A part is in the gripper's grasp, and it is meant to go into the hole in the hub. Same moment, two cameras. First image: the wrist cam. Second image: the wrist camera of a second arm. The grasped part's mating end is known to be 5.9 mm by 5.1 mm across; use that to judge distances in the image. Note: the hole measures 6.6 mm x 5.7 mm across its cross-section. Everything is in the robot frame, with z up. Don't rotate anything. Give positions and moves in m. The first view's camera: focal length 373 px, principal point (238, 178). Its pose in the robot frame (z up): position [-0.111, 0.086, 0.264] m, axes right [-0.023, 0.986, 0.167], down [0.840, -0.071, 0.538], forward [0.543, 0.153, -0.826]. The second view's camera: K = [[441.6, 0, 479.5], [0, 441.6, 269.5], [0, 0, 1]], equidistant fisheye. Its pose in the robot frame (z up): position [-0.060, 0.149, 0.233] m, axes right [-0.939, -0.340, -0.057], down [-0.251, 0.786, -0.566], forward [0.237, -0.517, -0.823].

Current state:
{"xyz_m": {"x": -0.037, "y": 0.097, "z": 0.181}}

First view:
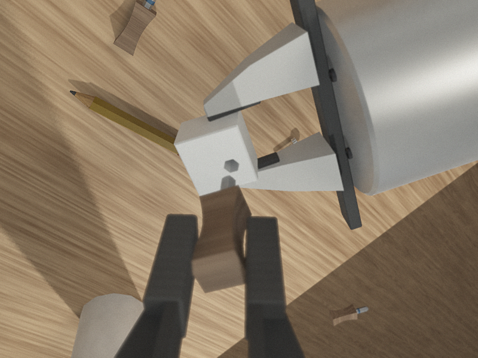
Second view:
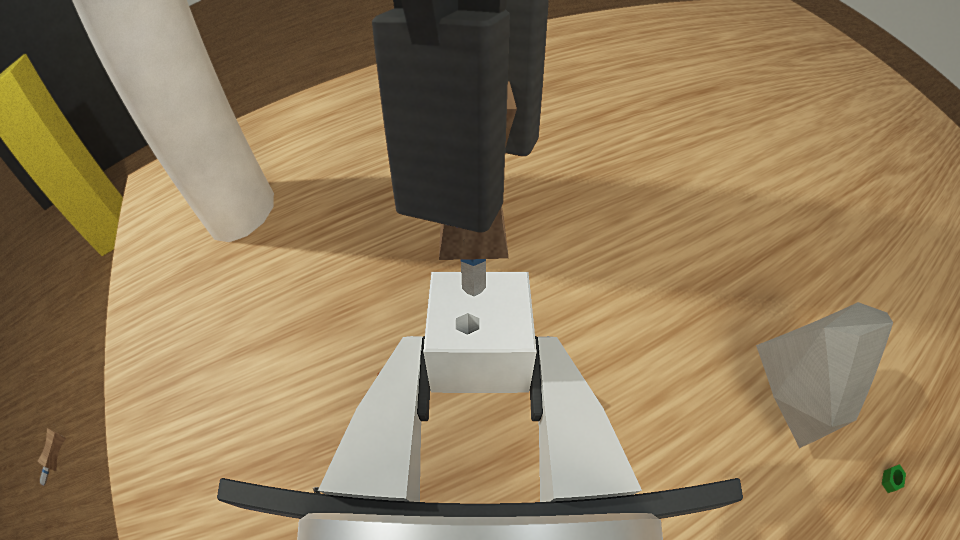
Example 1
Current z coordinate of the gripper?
0.181 m
